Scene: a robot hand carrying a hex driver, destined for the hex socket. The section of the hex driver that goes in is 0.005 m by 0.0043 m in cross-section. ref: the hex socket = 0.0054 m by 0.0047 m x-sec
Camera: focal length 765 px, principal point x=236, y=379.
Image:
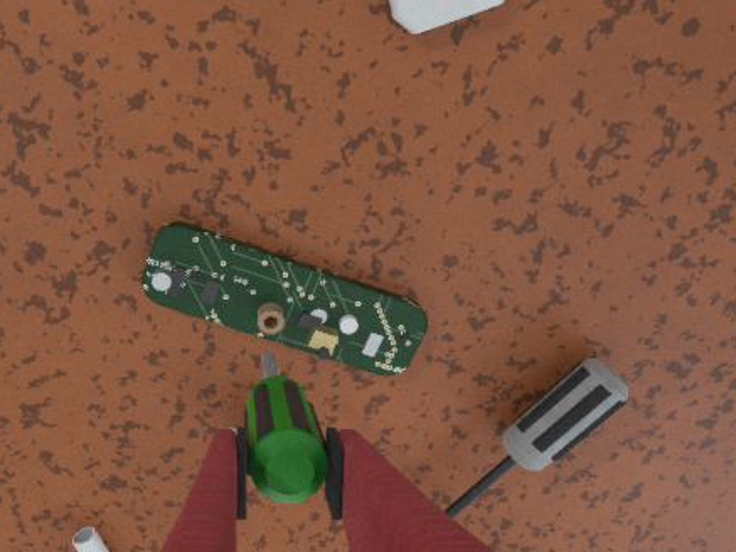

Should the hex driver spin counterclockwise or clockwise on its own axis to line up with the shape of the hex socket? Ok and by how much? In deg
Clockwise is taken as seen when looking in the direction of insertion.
Can't tell exactly from this view: somewhere between 35.0 degrees clockwise and 4.0 degrees clockwise. A closer look or another angle would help.
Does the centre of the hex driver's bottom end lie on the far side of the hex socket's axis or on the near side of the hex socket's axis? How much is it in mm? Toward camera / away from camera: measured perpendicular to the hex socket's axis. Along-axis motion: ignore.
far side, 3.3 mm
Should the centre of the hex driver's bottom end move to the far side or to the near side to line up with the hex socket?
near side
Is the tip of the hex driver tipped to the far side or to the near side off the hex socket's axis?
far side
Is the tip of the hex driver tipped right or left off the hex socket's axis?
left
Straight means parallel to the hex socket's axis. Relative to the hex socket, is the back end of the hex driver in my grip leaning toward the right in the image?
Yes
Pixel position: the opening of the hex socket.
x=270, y=322
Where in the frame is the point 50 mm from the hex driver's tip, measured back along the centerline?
x=275, y=398
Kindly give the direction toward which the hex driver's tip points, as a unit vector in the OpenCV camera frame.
[0.00, -0.24, 0.97]
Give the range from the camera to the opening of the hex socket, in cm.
27.0 cm
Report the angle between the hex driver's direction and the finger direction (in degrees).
0.0 degrees
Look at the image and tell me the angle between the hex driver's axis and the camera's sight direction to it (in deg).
12.6 degrees
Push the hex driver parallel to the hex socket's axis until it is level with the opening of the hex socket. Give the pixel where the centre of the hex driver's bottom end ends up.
x=266, y=331
